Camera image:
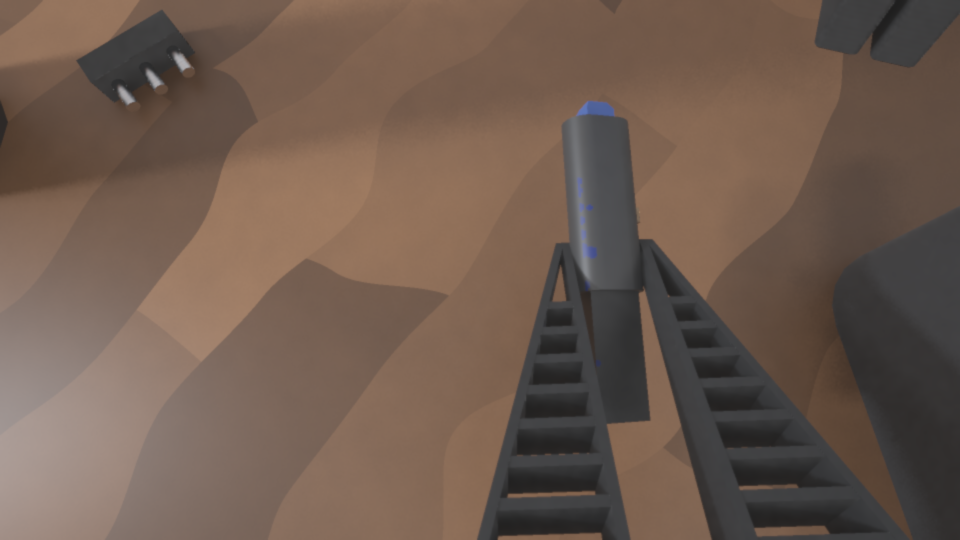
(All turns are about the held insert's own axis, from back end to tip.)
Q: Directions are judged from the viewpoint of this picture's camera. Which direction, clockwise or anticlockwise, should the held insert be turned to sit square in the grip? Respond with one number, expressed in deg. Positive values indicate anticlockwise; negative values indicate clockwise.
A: 17
